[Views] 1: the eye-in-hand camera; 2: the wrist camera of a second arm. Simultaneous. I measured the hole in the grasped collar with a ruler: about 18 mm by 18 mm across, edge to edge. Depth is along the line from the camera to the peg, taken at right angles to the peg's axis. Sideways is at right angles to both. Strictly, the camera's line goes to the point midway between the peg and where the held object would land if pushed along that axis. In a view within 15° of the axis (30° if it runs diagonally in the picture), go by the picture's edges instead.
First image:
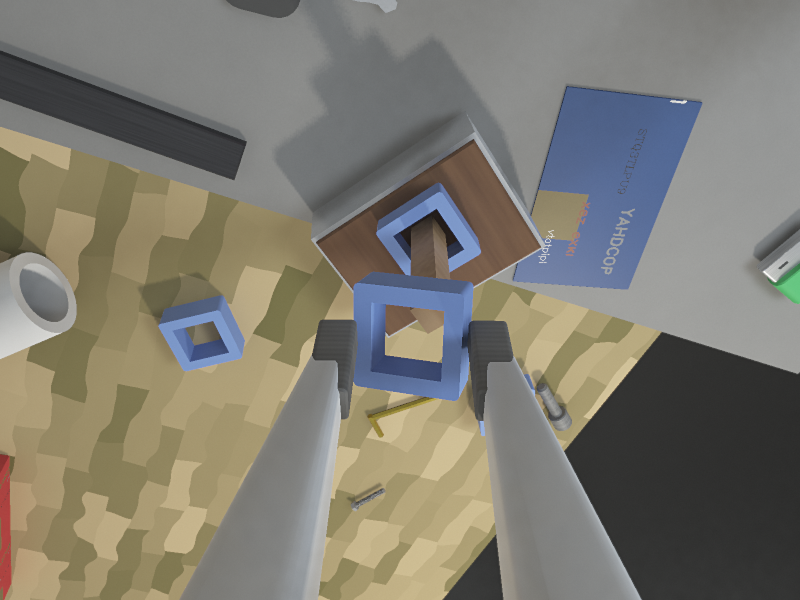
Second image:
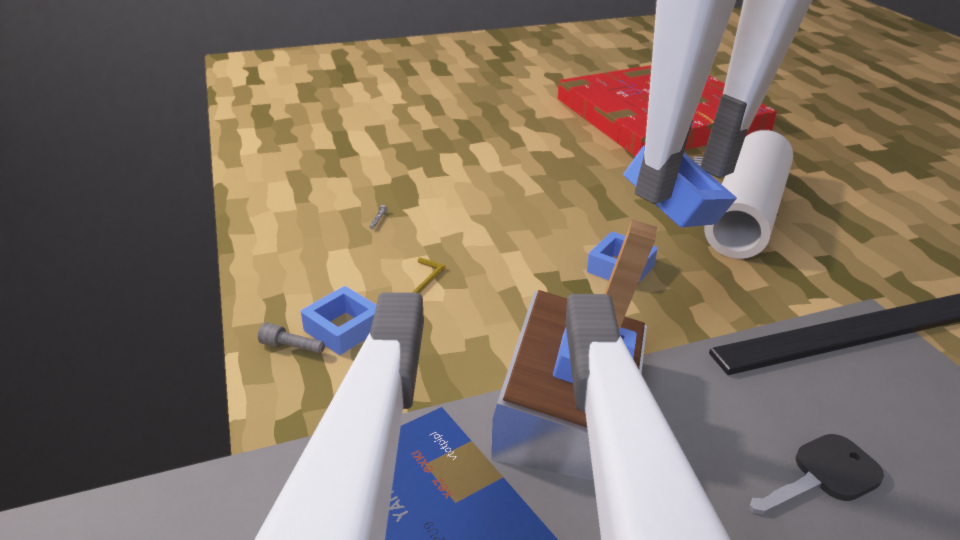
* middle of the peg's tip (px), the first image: [432, 314]
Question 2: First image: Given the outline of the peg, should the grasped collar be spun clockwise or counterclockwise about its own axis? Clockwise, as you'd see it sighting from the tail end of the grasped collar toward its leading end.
counterclockwise
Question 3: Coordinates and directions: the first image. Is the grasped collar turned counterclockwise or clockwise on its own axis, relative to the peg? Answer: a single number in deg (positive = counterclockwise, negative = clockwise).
-34
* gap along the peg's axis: 12.9 mm
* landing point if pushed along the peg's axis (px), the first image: [418, 304]
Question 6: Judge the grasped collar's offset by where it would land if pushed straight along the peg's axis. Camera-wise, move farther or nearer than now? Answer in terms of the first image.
Farther
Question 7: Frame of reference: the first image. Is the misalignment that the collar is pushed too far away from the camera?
No
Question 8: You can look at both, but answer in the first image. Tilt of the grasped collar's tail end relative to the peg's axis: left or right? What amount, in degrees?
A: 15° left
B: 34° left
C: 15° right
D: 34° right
A
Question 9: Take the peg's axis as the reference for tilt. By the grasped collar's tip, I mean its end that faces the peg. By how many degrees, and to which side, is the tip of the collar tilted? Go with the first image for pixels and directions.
15° to the right
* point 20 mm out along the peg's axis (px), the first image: [434, 351]
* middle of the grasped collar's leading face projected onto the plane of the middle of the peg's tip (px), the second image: [657, 231]
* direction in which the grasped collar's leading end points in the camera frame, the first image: [0.29, -0.28, 0.91]
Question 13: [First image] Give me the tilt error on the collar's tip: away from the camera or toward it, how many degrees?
Away from the camera, 10°
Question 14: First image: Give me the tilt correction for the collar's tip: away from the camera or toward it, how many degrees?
Toward the camera, 10°
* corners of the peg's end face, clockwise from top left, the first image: [409, 310], [437, 294], [454, 318], [427, 334]
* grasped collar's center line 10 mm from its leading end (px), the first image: [407, 340]
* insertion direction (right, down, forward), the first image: [0.02, -0.45, 0.89]
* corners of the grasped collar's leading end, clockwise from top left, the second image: [621, 174], [660, 175], [716, 224], [680, 228]
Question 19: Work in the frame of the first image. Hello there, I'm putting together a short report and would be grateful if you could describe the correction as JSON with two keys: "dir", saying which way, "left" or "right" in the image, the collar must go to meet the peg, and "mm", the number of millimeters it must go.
{"dir": "right", "mm": 3.7}
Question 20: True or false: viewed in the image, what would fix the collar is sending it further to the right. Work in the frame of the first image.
True
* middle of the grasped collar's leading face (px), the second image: [669, 199]
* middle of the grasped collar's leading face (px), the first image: [418, 327]
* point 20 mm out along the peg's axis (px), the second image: [662, 179]
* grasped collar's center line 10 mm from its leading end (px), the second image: [688, 176]
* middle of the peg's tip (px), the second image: [643, 229]
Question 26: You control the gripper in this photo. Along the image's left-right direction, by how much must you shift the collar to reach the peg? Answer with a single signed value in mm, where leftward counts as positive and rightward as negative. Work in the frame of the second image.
+4.6 mm
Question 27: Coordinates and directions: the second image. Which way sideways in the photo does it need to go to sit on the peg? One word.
left
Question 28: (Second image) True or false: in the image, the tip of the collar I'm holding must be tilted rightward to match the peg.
True
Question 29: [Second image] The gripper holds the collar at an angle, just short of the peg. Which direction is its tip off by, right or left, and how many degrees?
Left, 15 degrees
